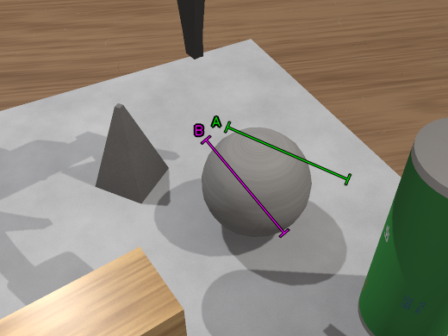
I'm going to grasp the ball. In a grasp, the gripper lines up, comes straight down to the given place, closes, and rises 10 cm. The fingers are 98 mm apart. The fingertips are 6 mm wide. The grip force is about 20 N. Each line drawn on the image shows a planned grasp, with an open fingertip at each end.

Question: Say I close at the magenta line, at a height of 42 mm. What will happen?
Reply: It's held firmly, and lifts cleanly.
